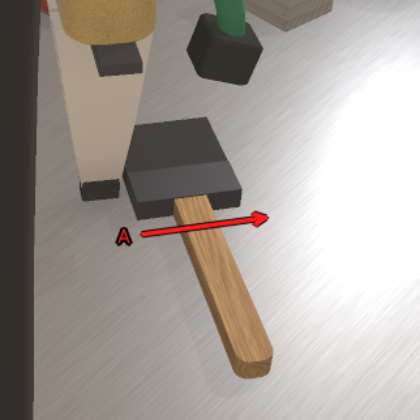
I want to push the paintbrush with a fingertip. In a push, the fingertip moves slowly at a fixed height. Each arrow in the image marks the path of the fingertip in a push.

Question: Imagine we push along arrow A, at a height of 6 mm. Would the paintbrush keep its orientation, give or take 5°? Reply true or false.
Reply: false
